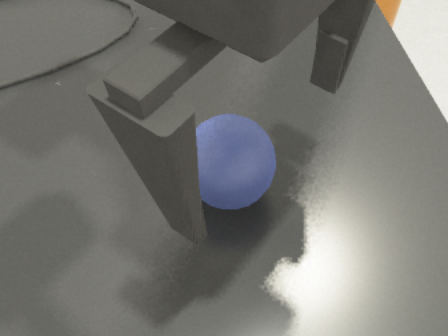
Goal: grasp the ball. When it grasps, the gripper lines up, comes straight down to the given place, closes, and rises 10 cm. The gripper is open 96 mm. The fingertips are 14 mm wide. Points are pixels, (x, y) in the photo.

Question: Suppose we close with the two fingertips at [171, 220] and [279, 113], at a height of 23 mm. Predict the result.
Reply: It's held firmly, and lifts cleanly.
